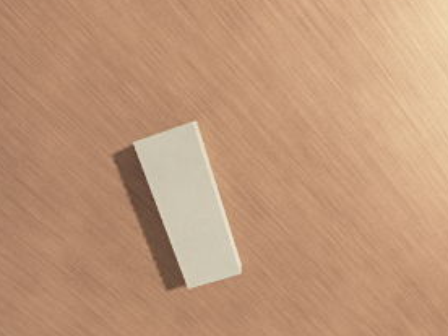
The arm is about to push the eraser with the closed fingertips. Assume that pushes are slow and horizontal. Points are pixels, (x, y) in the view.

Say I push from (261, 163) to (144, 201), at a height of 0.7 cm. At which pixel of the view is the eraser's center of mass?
(192, 209)

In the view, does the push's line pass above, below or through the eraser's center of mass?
Above it

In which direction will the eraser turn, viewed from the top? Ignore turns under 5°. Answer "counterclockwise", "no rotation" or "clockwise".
counterclockwise
